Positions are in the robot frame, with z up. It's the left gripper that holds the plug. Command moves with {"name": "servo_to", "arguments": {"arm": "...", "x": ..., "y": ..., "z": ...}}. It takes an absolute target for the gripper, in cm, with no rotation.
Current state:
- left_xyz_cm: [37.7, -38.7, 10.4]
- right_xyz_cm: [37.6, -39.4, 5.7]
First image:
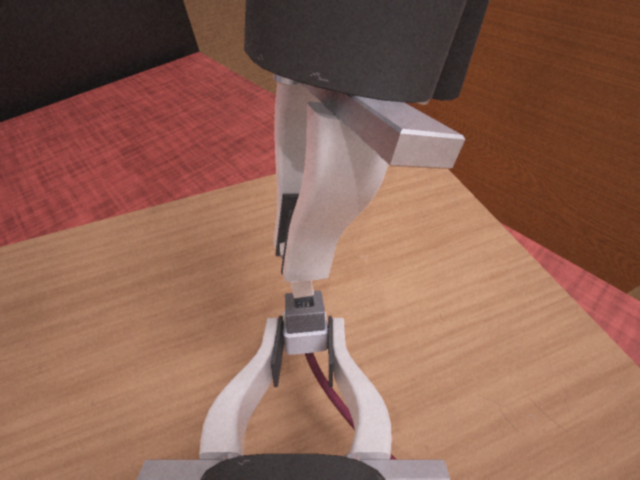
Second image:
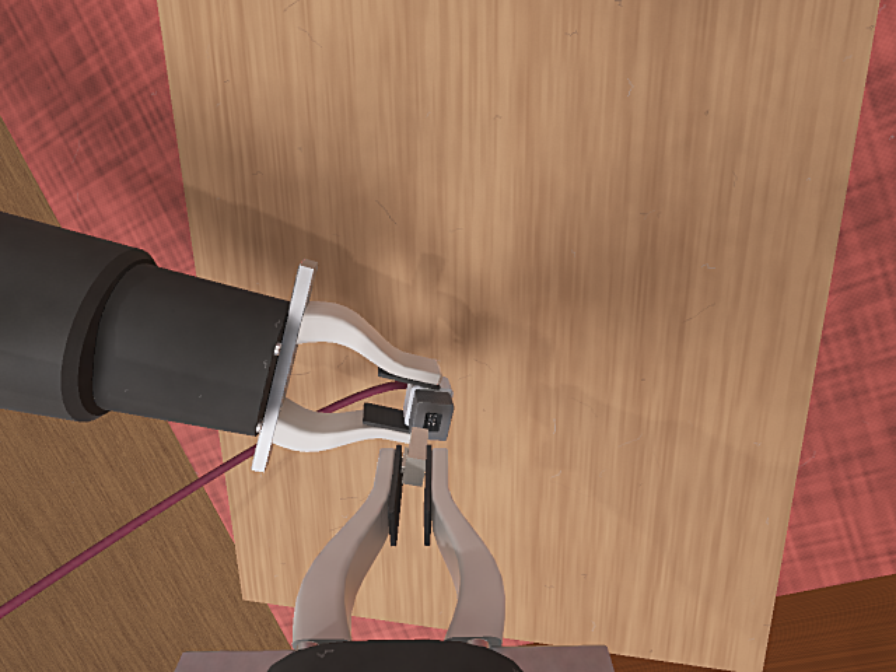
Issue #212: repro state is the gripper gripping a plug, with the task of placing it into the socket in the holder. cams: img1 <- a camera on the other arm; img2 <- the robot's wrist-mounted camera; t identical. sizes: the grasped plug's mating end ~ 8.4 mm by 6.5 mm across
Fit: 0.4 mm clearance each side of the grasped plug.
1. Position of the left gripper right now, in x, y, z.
[37.7, -38.7, 10.4]
